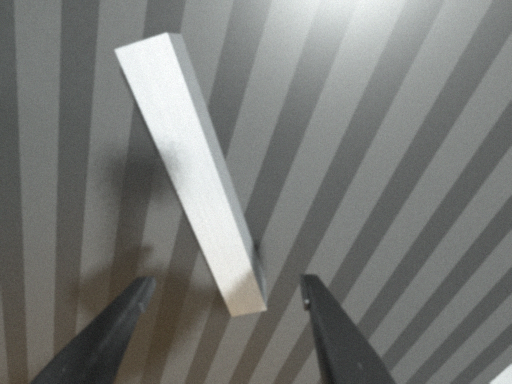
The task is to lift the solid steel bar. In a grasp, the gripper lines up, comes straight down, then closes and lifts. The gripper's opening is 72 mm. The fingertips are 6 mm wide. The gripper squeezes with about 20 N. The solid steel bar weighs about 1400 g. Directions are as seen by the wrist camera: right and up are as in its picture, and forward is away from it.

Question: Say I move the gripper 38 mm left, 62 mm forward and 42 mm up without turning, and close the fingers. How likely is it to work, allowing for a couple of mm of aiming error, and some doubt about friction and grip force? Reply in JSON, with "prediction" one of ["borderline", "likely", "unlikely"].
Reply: {"prediction": "borderline"}

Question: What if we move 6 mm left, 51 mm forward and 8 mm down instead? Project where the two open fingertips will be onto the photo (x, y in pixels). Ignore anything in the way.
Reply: (171, 269) and (278, 268)

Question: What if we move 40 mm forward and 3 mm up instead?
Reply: (176, 256) and (290, 254)

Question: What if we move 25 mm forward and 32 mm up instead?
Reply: (170, 211) and (293, 209)

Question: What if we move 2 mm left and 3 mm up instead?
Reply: (151, 273) and (295, 270)
